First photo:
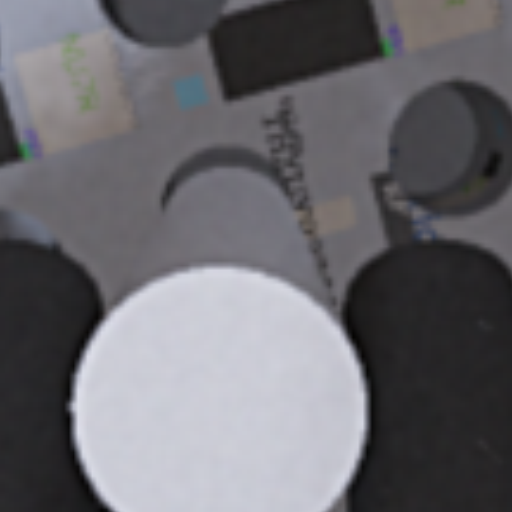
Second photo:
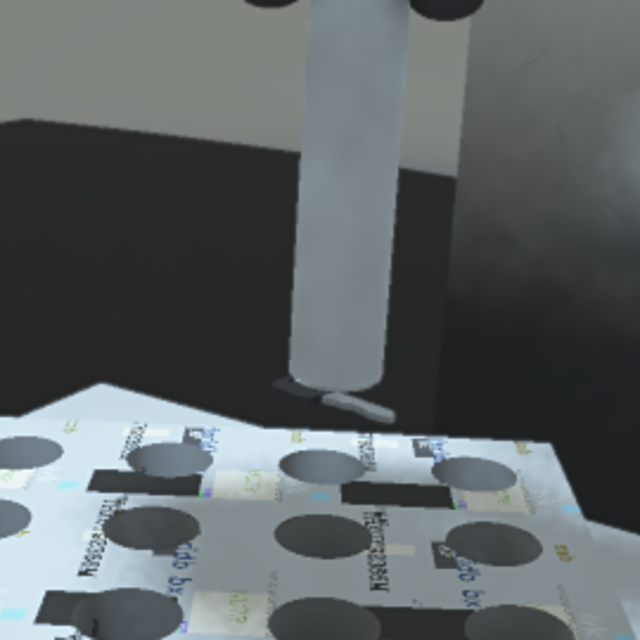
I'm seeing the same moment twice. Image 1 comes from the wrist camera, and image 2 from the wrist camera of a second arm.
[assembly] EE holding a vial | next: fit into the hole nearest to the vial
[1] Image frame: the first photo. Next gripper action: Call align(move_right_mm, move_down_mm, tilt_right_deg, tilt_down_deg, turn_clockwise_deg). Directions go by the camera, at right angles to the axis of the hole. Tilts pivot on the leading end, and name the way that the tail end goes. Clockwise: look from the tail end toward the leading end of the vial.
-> align(-0.4, 0.1, 0, 0, 0)
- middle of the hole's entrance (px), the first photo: (227, 213)
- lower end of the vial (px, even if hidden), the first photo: (228, 237)
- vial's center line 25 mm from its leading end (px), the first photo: (227, 264)
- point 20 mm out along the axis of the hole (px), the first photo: (226, 227)
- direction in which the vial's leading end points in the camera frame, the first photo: [0.00, -0.19, 0.98]
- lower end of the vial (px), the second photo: (335, 377)
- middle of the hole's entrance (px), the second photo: (323, 535)
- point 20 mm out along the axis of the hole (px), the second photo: (329, 440)
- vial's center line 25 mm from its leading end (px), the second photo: (344, 245)
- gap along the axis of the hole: 32.7 mm
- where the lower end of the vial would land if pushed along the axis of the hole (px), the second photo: (325, 535)
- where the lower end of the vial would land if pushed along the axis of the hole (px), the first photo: (230, 212)
